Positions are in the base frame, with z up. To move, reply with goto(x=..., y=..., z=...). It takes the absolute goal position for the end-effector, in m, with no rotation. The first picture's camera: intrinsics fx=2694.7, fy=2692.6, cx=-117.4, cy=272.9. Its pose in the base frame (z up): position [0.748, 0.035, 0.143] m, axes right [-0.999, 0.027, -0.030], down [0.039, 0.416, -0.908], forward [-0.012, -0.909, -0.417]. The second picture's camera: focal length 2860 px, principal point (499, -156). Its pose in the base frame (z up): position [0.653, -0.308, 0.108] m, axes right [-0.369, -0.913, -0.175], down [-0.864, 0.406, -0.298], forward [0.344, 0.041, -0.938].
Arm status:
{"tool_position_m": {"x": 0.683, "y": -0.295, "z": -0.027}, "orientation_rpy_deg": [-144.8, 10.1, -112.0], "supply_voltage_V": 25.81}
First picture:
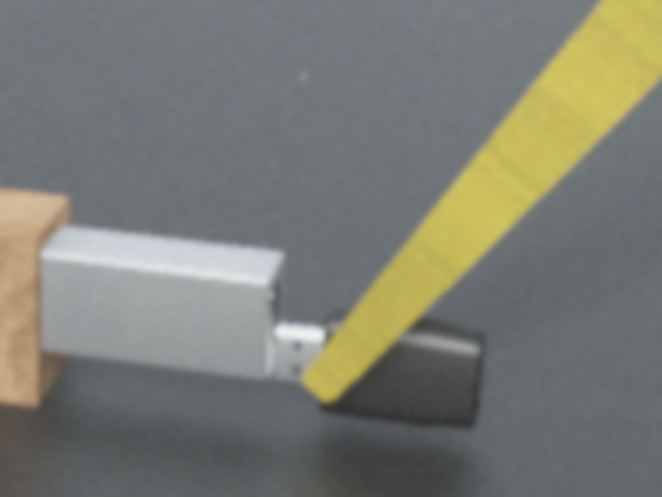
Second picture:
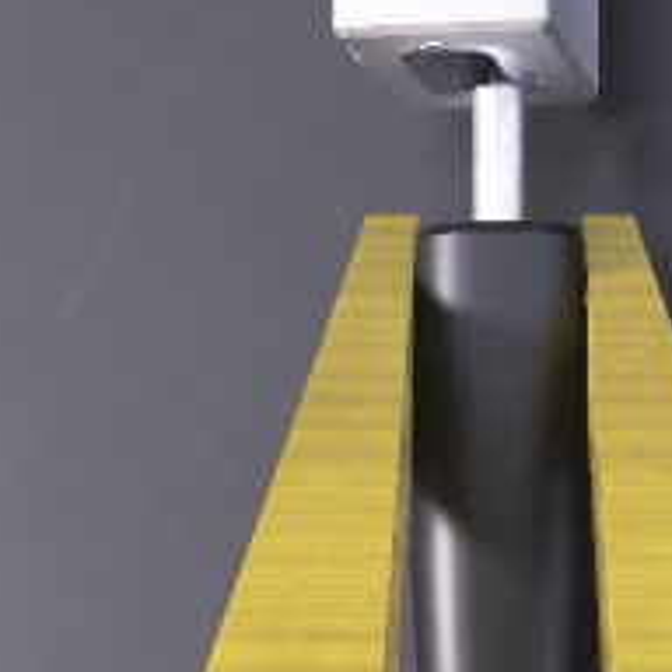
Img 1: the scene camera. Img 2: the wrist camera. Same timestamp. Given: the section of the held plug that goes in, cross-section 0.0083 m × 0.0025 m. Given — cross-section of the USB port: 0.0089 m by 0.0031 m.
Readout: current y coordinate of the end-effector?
-0.295 m

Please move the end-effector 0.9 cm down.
goto(x=0.683, y=-0.295, z=-0.036)

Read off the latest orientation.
[-144.8, 10.1, -112.0]
